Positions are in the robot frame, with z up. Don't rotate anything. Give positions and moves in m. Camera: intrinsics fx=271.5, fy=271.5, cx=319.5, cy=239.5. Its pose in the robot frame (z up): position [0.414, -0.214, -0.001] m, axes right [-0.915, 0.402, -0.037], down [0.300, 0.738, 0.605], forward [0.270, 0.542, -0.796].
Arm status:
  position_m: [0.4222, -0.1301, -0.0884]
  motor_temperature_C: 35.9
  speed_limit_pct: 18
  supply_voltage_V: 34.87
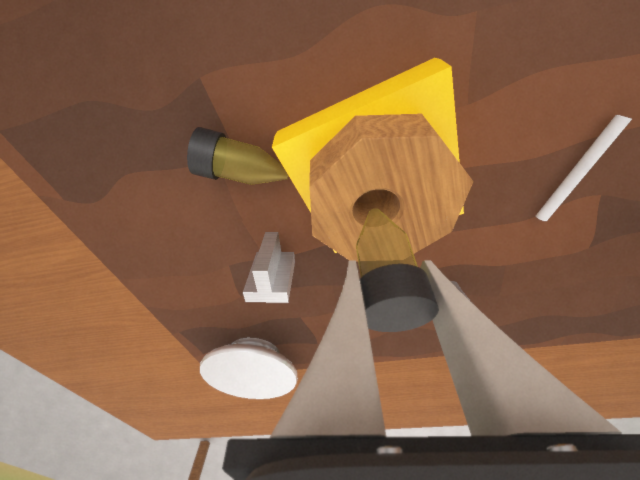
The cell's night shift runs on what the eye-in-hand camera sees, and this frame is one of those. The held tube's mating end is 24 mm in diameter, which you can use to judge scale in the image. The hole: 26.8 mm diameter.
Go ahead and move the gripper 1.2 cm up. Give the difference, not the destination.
[0.0000, 0.0000, 0.0120]
